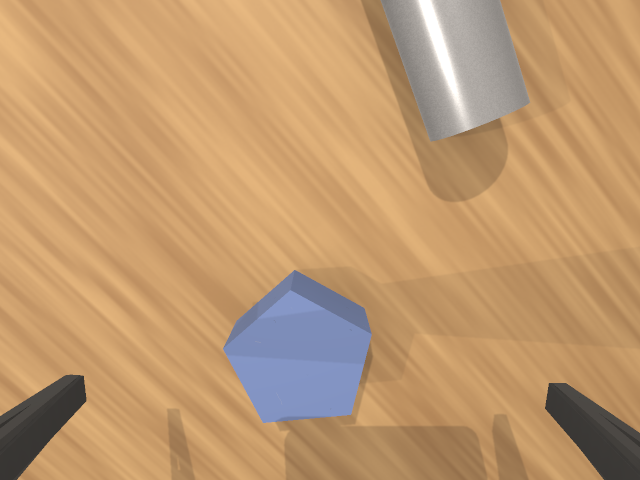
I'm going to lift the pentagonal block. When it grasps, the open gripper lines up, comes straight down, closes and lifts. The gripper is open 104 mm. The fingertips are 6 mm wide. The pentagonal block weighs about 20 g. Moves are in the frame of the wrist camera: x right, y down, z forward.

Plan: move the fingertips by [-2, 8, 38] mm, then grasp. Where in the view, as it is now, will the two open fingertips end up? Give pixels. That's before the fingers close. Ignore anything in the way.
[147, 370] and [474, 375]

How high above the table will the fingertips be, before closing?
6 mm

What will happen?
It's held firmly, and lifts cleanly.

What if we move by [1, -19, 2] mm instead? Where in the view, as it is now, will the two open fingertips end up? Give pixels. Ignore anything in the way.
[93, 301] and [545, 309]
